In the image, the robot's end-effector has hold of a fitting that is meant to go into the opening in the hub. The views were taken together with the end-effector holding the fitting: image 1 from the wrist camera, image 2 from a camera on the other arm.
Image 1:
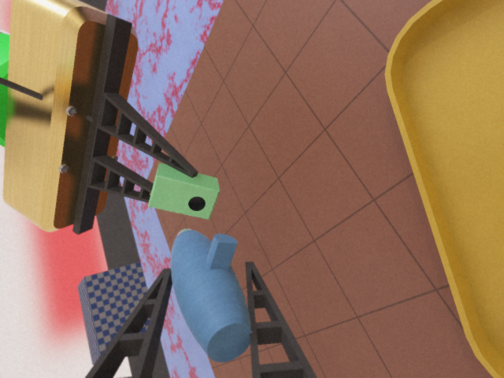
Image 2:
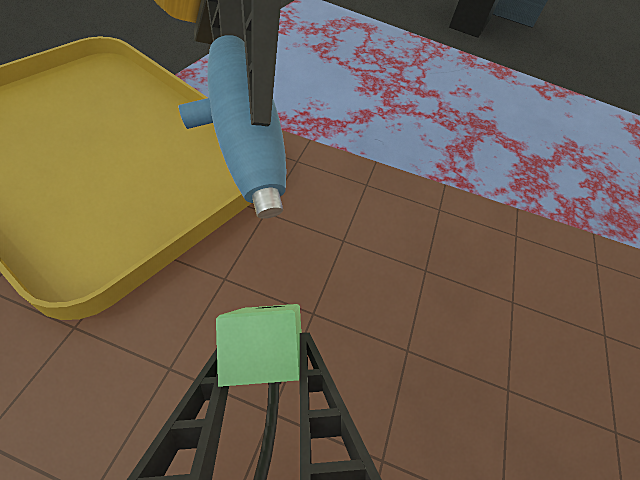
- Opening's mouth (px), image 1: x=196, y=203
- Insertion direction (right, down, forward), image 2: [0.07, 0.99, -0.13]
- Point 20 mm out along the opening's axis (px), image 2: x=267, y=240
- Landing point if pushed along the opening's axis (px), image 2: x=275, y=307
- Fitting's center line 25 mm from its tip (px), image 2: x=251, y=140
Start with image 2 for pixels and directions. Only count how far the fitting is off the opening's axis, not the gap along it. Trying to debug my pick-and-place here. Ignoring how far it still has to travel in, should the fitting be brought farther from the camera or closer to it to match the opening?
Farther
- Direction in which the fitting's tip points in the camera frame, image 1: [-0.39, -0.32, 0.87]
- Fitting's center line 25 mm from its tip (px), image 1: x=199, y=268
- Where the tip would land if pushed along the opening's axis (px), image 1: x=186, y=204
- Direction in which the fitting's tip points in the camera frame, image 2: [0.27, 0.93, -0.26]
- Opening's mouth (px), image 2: x=270, y=307
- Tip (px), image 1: x=185, y=236
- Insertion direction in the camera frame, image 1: [-0.19, -0.46, 0.87]
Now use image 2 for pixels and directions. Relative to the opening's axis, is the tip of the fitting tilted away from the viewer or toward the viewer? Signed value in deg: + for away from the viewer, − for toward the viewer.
-10
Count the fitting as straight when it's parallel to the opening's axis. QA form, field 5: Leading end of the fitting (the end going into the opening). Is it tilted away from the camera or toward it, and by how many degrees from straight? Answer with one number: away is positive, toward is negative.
-10°
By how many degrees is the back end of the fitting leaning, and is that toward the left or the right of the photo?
10°, toward the left.
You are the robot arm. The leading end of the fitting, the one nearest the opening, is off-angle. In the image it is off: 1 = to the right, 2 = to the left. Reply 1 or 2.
1
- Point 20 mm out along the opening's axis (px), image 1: x=198, y=225
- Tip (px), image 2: x=270, y=213
